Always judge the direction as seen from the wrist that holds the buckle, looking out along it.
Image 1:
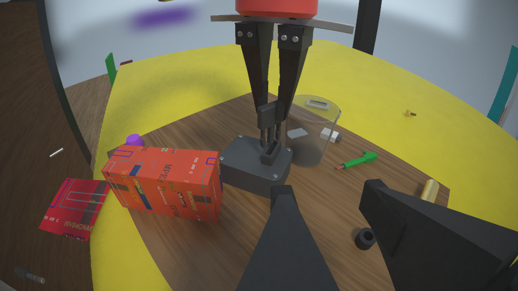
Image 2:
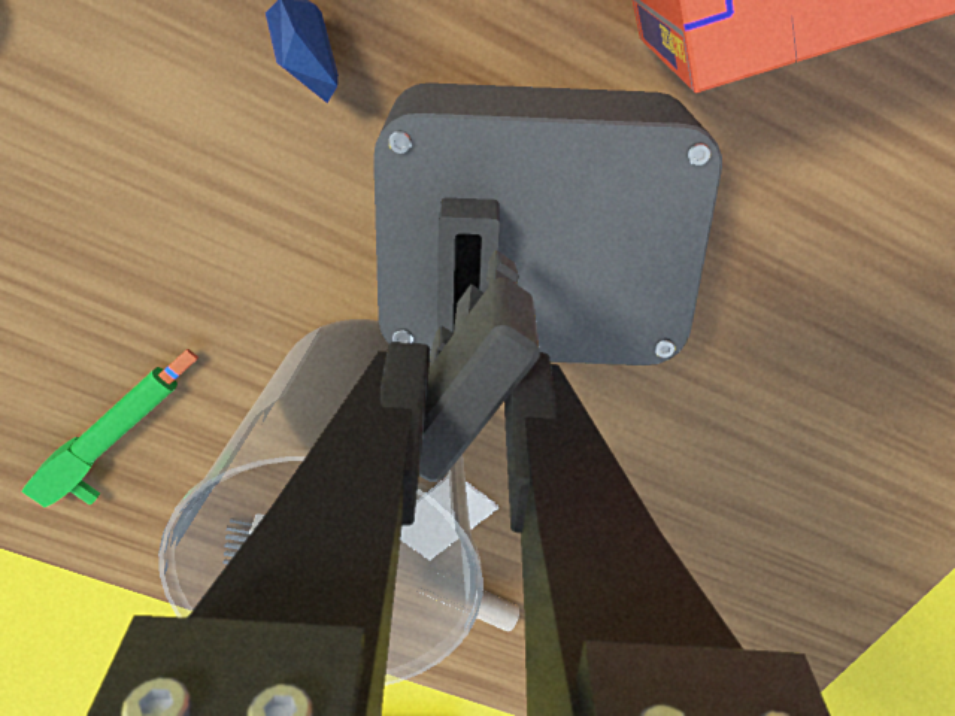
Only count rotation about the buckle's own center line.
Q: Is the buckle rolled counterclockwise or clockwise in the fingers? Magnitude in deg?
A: Clockwise, 30 deg
